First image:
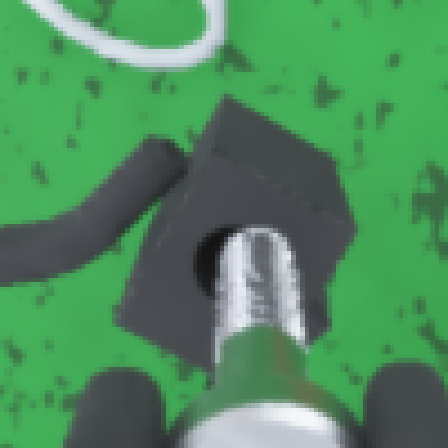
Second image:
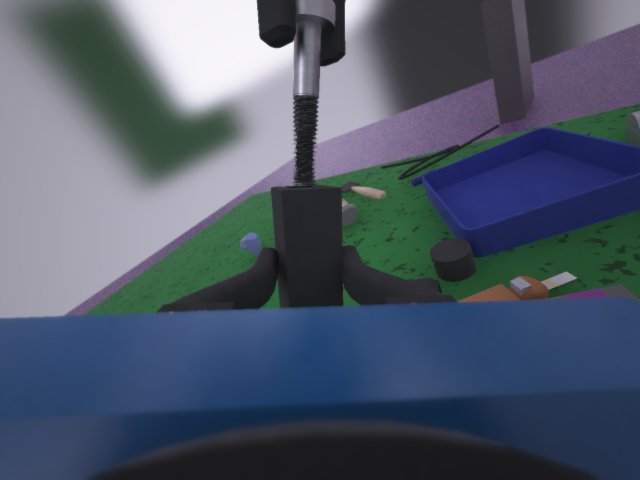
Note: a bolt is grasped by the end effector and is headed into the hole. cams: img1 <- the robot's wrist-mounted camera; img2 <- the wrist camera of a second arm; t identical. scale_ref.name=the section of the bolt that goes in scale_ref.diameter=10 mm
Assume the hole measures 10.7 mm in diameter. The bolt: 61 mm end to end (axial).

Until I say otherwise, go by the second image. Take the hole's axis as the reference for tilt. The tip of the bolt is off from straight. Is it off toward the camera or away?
away
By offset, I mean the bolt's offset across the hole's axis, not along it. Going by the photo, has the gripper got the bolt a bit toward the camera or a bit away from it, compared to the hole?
A bit away from the camera, 2.6 mm.
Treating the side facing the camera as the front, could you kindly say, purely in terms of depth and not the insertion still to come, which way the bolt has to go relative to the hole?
Toward the front
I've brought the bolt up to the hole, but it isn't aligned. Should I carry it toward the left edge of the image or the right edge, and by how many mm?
The left edge, 1.8 mm
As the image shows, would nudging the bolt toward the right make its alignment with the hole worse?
Yes
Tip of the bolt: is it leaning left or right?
Left.
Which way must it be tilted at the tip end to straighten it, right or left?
right
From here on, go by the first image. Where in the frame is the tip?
(257, 262)
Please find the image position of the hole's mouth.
(233, 265)
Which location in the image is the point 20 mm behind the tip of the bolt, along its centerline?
(259, 322)
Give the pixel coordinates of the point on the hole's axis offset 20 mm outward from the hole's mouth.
(230, 310)
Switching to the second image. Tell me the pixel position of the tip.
(304, 184)
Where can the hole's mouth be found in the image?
(299, 186)
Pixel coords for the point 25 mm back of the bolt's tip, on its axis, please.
(305, 117)
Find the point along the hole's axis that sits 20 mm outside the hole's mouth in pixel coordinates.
(296, 133)
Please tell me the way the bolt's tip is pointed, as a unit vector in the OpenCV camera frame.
[-0.04, 0.96, 0.29]
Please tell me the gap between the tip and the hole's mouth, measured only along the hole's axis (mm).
1.0
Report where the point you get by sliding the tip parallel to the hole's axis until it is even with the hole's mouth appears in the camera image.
(304, 186)
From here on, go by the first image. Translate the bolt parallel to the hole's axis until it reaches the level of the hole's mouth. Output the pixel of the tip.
(257, 260)
